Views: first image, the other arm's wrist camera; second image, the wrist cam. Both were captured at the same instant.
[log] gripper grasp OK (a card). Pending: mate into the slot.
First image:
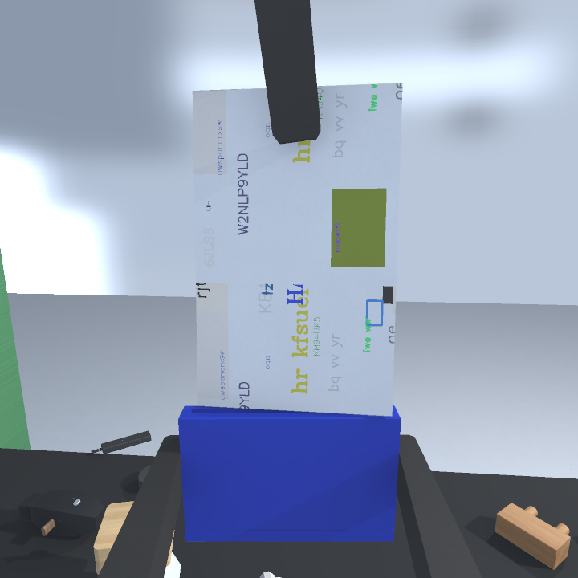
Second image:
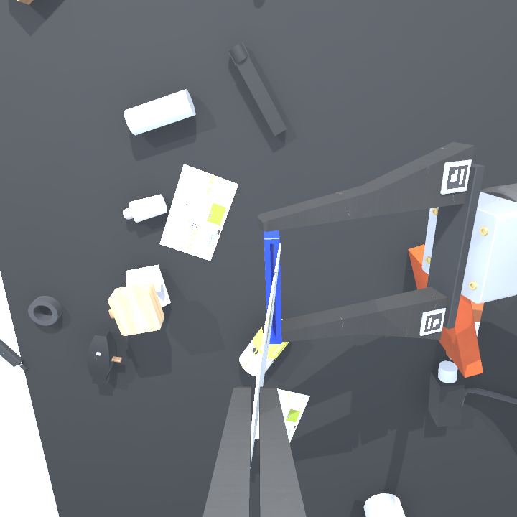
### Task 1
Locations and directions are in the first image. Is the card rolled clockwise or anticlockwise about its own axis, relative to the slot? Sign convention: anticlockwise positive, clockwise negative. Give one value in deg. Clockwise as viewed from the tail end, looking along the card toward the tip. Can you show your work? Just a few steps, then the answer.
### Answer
Across its tip, its midline runs from x=203, y=405 to x=386, y=415
Matched to the slot, that would run from x=200, y=410 to x=384, y=411
So it's rolled about 7° clockwise
Answer: -7

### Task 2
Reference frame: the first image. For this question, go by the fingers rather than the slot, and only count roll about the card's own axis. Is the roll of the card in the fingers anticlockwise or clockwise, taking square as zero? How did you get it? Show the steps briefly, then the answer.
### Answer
Across its tip, its midline runs from x=203, y=405 to x=386, y=415
Square in the fingers, that would run from x=201, y=408 to x=385, y=412
So it's rolled about 5° clockwise
Answer: clockwise

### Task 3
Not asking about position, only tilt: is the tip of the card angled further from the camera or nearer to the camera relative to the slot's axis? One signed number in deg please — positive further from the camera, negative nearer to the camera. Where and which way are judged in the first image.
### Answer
-7
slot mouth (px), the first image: x=289, y=411
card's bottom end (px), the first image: x=292, y=410
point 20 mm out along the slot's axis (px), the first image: x=289, y=343
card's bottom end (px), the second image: x=274, y=293
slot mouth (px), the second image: x=273, y=294
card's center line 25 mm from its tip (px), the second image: x=270, y=321
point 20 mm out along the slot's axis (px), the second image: x=275, y=316
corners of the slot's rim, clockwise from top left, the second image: x=269, y=244, x=274, y=244, x=276, y=339, x=272, y=340
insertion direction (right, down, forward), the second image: [0.00, -0.41, 0.91]
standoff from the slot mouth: 0.4 mm
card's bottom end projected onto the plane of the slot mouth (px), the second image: x=274, y=293
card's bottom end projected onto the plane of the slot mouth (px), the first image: x=292, y=412
